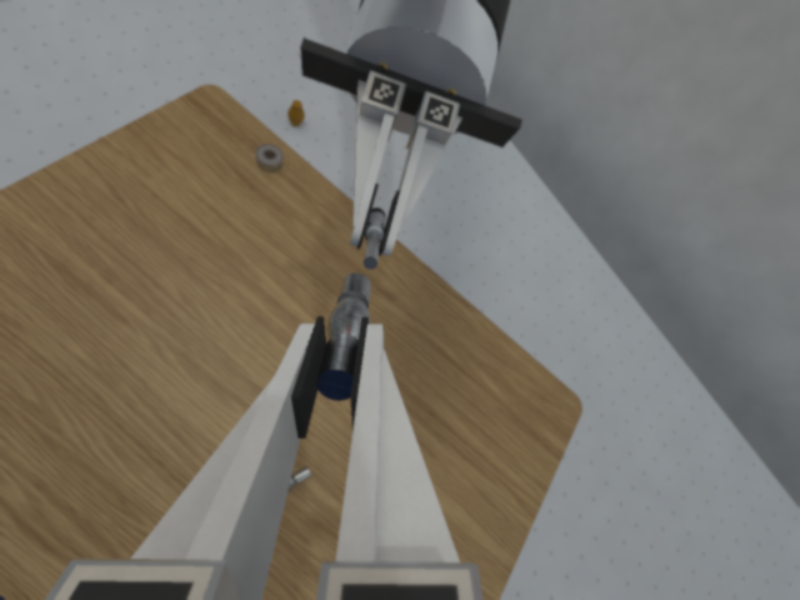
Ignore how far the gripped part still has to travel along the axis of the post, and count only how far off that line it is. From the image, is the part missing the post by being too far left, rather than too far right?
Yes
